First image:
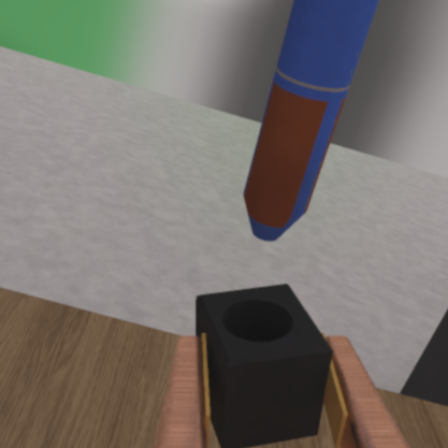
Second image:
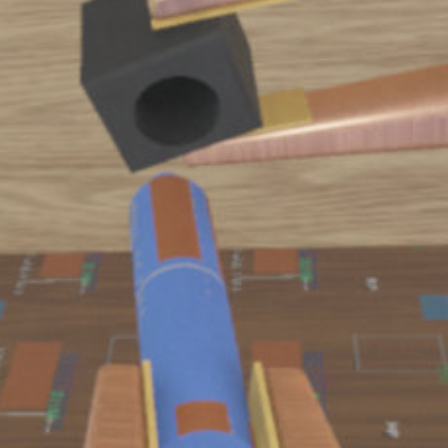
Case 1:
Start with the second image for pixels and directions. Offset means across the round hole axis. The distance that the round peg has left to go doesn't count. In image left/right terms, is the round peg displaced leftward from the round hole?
Yes

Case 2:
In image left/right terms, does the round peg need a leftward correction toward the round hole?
No

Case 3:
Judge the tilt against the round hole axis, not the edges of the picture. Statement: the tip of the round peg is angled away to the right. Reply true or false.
false

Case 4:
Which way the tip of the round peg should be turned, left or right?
It should be turned to the right.

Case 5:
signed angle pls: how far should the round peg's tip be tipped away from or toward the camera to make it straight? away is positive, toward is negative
-10°

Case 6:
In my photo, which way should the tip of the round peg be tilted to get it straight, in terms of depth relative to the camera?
Toward the camera
